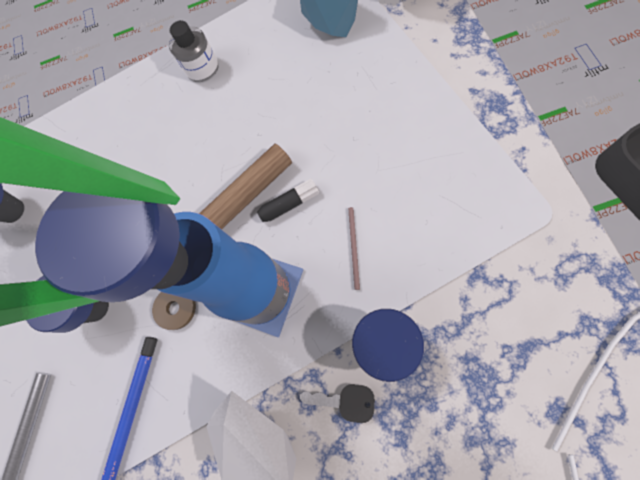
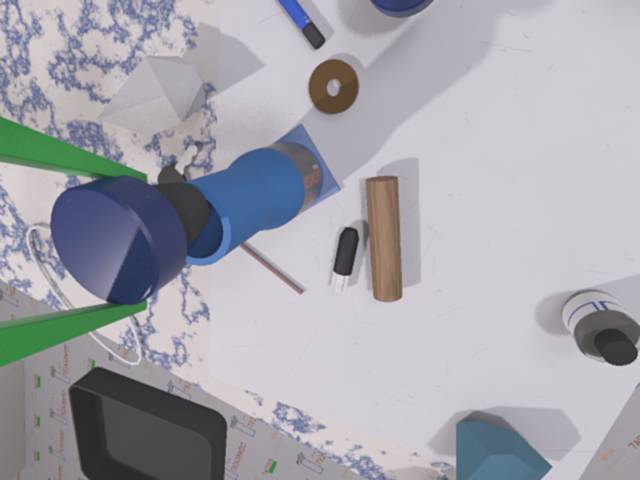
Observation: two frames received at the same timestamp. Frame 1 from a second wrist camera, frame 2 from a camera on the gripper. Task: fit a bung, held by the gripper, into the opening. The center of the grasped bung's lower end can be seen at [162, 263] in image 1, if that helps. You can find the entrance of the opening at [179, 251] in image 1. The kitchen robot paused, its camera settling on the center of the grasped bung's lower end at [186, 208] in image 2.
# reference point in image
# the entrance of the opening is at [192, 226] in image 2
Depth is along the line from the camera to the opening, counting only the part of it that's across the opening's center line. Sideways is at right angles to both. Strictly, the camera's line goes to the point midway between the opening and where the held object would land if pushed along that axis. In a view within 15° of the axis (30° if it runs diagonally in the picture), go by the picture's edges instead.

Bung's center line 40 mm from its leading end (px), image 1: [102, 233]
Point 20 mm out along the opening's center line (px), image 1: [154, 238]
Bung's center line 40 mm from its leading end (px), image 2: [110, 245]
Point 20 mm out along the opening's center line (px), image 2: [160, 241]
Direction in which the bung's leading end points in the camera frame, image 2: [0.30, -0.38, 0.88]
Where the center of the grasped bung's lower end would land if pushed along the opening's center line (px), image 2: [188, 207]
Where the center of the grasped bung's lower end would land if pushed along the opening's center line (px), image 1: [165, 264]

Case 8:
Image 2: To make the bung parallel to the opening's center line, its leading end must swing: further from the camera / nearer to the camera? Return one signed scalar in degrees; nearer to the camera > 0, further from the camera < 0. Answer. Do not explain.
-1

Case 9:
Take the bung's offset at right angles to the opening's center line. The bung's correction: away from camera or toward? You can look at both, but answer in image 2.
Away from the camera.

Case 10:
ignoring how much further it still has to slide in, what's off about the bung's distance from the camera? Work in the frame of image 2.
it's too close

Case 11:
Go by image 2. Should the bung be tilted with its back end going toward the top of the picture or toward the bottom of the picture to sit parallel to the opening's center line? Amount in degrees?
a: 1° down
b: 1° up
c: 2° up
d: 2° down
c

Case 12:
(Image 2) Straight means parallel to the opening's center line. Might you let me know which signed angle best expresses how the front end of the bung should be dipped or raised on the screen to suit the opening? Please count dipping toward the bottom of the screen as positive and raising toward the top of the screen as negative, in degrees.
+2°
